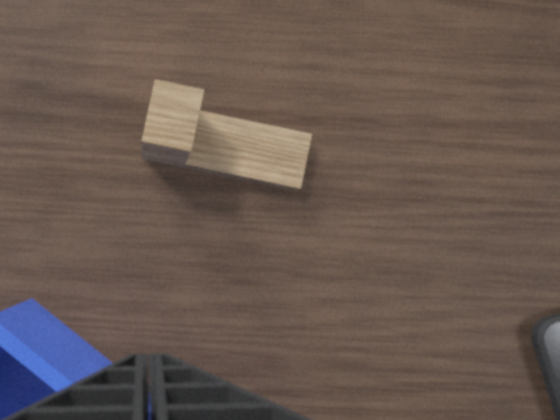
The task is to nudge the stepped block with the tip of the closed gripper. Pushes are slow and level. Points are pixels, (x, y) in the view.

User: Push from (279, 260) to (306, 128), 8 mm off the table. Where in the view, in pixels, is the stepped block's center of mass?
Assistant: (201, 136)

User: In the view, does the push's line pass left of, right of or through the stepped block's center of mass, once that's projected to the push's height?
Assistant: Right of it

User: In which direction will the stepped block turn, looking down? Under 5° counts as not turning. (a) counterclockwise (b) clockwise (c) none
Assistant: a
